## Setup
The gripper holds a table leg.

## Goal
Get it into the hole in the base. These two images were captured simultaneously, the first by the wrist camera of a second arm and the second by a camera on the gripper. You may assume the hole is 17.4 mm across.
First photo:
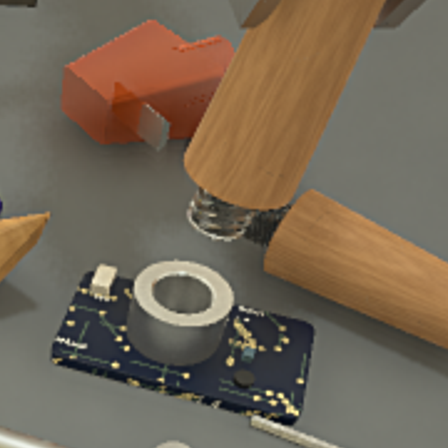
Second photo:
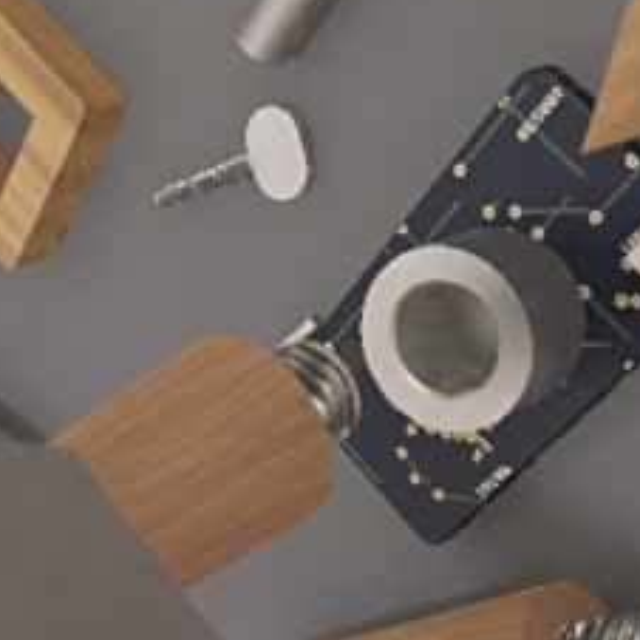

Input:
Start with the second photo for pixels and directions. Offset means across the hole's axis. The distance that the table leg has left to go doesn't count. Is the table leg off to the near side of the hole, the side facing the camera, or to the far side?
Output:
far
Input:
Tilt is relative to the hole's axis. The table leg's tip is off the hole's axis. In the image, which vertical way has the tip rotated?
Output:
Up
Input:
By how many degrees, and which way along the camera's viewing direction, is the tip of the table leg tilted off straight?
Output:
7° toward the camera
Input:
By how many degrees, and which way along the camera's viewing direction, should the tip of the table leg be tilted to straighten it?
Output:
7° away from the camera
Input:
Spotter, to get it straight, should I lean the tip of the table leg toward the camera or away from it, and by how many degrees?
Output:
Away from the camera, 7°
